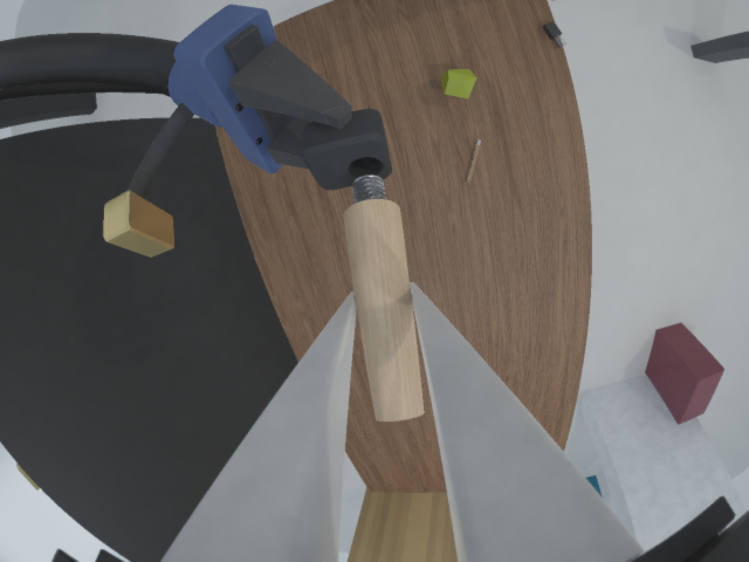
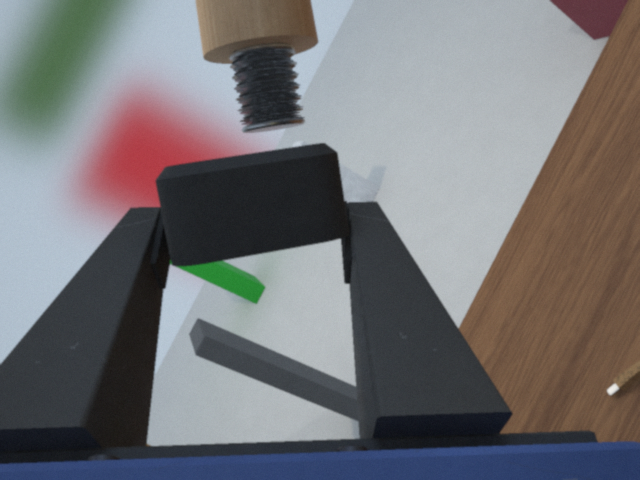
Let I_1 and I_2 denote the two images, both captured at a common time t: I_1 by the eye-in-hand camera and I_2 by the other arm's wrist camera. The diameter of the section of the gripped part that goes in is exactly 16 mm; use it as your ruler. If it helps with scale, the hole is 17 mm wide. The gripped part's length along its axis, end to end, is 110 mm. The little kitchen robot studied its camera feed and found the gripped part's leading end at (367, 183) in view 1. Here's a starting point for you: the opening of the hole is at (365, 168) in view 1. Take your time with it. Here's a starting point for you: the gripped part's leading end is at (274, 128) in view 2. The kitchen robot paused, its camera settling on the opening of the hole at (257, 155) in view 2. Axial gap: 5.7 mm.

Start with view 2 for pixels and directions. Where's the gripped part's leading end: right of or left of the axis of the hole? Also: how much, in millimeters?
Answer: right, 4.9 mm

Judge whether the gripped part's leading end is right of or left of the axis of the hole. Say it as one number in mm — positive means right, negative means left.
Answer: 4.9

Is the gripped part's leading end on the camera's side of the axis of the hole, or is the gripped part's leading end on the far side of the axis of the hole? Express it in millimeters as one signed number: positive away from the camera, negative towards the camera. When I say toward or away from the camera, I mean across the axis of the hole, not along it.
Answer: 0.0
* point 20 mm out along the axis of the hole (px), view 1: (369, 202)
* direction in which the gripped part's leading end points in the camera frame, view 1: [-0.14, -0.95, 0.27]
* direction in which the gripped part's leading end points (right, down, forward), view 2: [0.15, 0.98, 0.15]
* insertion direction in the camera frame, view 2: [0.15, 0.98, 0.15]
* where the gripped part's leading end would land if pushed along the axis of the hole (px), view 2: (277, 152)
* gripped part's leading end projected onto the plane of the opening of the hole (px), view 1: (366, 174)
